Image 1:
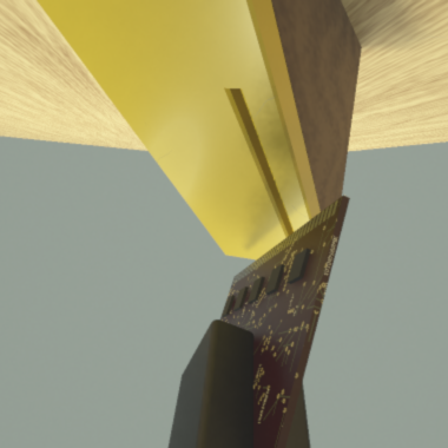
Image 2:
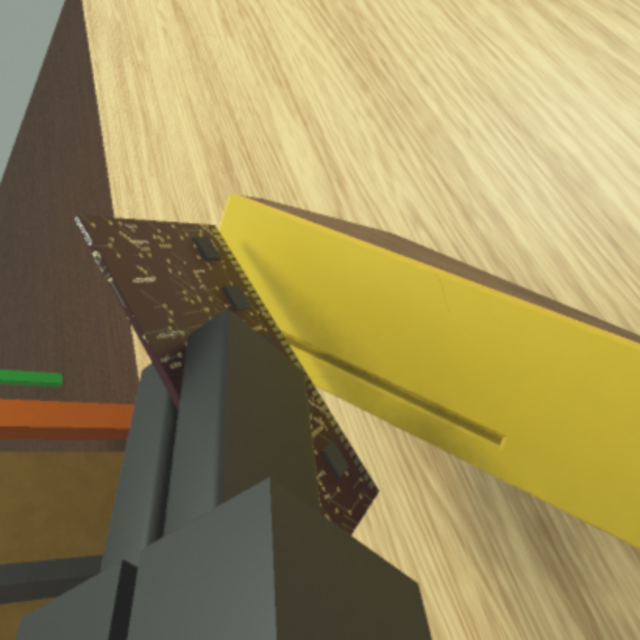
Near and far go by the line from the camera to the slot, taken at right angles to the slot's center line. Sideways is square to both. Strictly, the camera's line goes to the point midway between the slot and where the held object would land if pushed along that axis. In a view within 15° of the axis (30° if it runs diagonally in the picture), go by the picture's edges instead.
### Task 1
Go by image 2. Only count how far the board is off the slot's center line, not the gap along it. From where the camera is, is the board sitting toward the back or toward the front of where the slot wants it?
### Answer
back
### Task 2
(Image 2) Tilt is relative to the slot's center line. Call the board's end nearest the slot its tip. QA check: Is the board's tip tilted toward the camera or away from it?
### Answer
The tip is tilted 2° away from the camera.
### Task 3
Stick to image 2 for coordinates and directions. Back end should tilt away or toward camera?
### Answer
away
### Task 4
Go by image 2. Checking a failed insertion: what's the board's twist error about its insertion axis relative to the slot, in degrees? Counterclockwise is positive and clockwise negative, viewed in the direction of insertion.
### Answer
-35°
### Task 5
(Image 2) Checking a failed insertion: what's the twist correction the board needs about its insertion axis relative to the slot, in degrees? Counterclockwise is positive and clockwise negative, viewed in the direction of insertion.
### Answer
35°
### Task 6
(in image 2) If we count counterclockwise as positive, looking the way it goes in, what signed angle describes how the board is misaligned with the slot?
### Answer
-35°
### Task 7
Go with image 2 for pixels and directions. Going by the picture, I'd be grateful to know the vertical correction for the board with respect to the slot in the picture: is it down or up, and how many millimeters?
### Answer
Down, 9.8 mm
